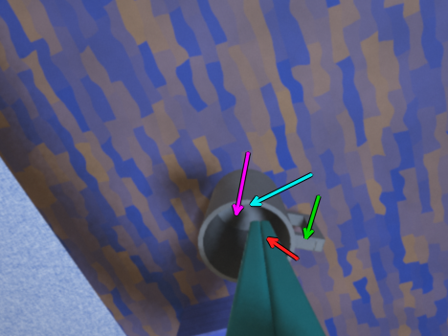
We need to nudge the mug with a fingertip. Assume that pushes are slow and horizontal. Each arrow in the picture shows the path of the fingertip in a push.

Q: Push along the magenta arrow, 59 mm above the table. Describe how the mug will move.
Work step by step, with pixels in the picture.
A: The push goes from (248, 153) to (236, 213).
In the picture, it goes mostly down.
The center of mass is at (252, 217). Projected to the push's height, it's at (254, 233).
The push's line passes left of the center of mass.
Pushing down, left of the center of mass, turns it counterclockwise.
Answer: It slides, and turns counterclockwise by about 10° (seen from above).
